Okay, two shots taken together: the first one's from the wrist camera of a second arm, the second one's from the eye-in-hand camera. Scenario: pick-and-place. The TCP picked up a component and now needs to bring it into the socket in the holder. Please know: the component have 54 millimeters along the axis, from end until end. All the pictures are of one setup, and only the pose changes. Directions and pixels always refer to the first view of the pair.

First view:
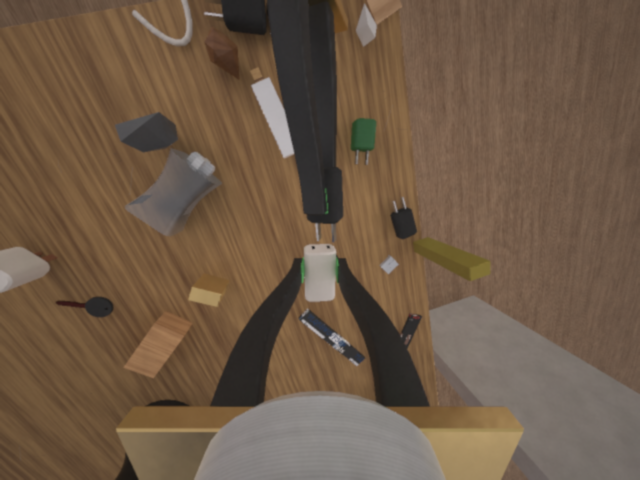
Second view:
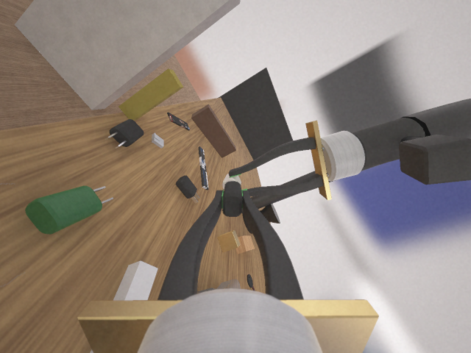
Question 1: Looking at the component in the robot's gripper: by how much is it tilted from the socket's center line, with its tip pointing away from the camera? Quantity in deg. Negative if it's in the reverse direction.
3
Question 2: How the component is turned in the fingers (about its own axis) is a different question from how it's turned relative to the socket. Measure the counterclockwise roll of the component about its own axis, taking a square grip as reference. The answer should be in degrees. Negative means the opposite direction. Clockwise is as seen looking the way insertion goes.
-3
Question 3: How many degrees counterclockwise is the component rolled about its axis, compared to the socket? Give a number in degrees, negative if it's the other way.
-28
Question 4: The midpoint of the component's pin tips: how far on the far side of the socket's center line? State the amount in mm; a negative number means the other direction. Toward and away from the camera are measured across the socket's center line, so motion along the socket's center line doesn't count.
-7.0

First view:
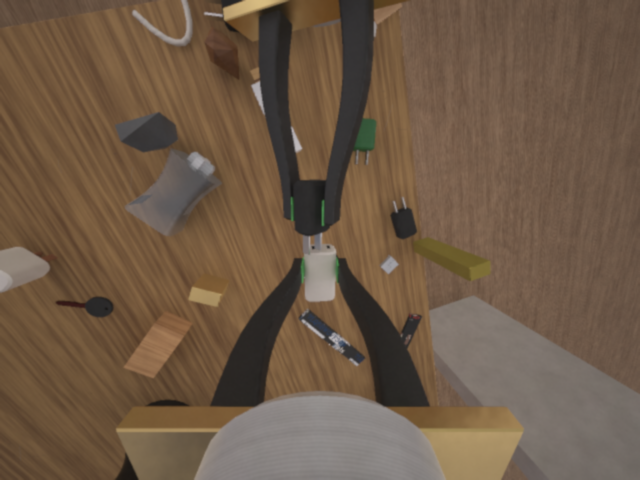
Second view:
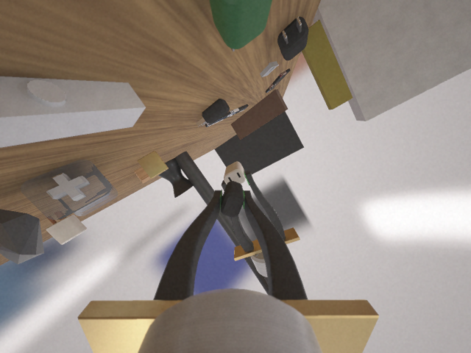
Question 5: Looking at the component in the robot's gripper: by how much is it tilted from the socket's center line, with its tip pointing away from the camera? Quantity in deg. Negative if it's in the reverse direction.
0
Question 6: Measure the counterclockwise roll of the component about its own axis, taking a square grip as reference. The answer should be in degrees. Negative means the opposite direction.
-19
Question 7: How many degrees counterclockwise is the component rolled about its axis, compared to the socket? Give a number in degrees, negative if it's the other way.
40
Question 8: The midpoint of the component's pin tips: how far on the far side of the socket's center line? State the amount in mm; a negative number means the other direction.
-9.9

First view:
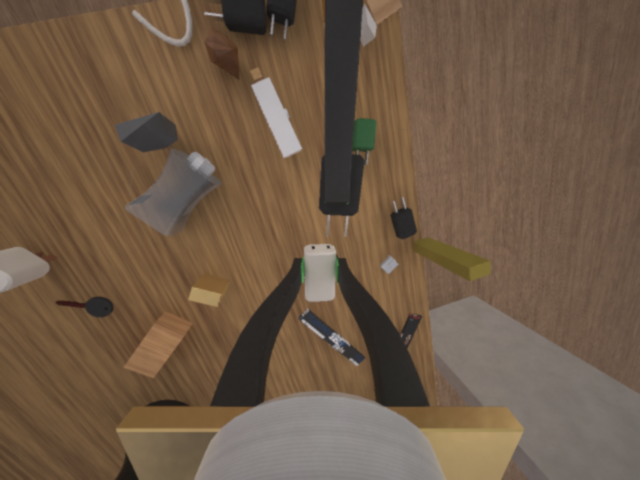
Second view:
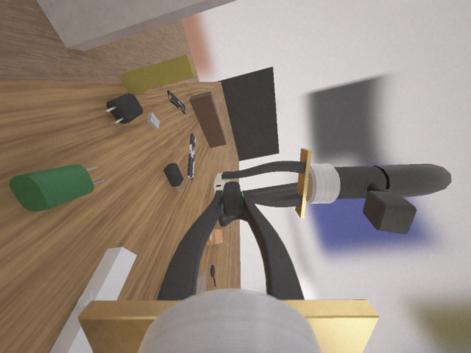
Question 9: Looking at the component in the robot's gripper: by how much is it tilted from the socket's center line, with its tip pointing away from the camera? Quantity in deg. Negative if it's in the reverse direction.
0
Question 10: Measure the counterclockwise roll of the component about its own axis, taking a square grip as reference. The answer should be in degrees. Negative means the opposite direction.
7
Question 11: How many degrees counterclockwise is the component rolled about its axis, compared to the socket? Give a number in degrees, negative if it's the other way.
-3
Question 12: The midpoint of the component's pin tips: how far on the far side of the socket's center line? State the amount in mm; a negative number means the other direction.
-19.5
